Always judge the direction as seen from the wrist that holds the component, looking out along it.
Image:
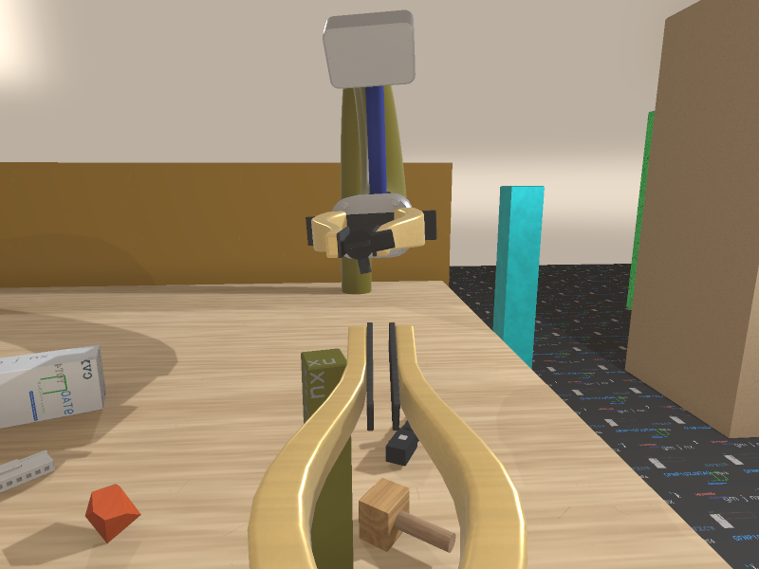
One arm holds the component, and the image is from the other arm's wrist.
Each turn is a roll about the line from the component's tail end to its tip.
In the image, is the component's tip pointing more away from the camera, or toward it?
toward
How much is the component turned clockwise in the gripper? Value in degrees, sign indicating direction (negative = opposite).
9
